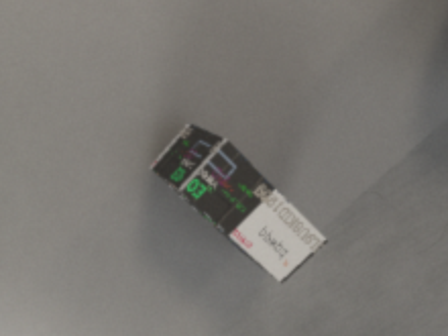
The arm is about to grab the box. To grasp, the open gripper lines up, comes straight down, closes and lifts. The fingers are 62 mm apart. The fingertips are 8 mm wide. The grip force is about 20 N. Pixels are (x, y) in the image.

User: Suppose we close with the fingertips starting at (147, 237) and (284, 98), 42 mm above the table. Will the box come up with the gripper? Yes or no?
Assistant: No
